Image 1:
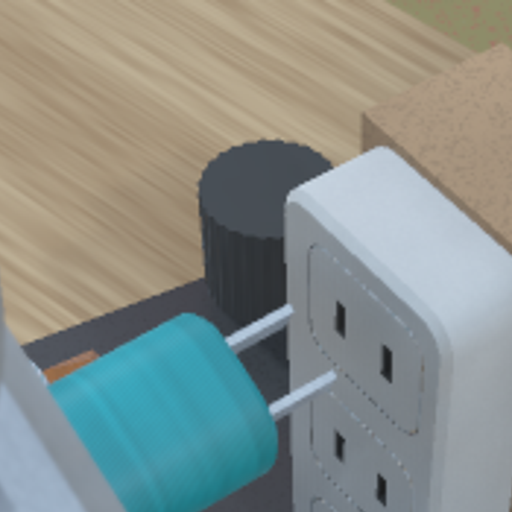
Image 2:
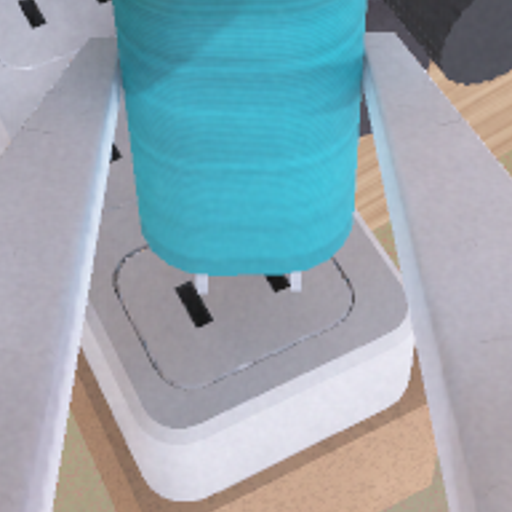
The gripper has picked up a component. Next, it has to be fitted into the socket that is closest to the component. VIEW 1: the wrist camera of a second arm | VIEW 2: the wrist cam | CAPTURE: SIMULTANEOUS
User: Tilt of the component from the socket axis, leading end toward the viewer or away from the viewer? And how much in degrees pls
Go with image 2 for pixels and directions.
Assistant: 1° toward
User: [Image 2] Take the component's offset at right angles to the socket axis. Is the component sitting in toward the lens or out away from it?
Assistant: in
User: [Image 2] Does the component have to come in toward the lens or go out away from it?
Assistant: out
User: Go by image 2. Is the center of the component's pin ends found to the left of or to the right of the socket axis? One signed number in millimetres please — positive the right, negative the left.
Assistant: +2
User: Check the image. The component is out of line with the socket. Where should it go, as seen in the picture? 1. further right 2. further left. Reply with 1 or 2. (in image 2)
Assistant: 2
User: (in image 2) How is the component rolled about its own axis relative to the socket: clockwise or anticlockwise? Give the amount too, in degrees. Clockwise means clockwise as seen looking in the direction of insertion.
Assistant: 26° clockwise
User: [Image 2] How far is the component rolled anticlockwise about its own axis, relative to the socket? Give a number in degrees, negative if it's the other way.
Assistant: -26
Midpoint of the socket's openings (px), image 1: (363, 341)
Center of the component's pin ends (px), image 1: (310, 347)
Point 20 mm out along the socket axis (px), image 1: (267, 394)
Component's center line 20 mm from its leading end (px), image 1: (209, 403)
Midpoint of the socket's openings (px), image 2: (232, 286)
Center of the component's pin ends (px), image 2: (248, 274)
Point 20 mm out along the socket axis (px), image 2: (229, 205)
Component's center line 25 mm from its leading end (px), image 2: (245, 160)
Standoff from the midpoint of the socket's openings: 11 mm
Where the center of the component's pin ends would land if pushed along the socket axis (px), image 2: (249, 317)
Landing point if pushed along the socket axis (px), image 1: (364, 317)
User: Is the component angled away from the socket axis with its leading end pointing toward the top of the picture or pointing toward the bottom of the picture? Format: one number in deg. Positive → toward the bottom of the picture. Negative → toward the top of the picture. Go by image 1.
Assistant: -1
